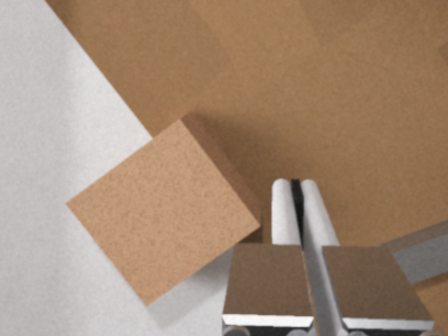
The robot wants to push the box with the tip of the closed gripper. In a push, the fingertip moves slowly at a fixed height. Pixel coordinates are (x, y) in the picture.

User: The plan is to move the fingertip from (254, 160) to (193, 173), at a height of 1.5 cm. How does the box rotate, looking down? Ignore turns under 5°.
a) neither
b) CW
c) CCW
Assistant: c
